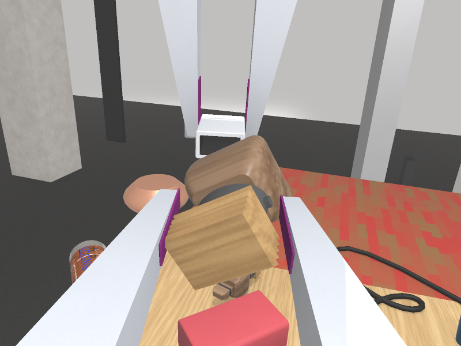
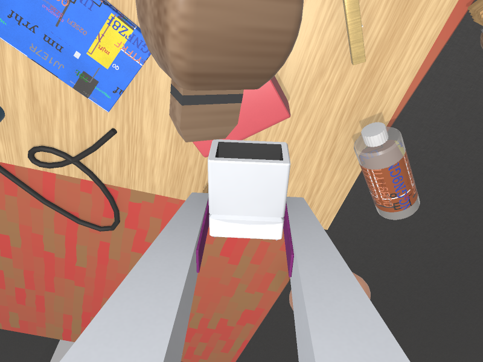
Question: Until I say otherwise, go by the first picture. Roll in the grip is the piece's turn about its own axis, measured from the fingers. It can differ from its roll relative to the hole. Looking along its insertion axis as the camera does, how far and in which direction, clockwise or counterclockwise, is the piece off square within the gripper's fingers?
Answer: It's 31° counterclockwise off square in the fingers.

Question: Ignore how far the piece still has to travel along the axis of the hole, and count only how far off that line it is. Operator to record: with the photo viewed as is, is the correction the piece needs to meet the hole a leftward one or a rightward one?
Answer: Leftward

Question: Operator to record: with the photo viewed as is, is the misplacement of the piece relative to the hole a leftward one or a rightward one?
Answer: Rightward

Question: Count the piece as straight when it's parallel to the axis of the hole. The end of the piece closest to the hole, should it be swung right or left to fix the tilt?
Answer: It should be swung left.

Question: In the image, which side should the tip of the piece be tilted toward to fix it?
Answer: Left

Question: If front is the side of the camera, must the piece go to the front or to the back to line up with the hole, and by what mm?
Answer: To the front, 1.1 mm.

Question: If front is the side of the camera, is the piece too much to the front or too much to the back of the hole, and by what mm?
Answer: Too much to the back, 1.1 mm.

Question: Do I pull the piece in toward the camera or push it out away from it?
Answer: Pull it in toward the camera, 1.1 mm.

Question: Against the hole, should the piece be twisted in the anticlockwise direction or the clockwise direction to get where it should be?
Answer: clockwise
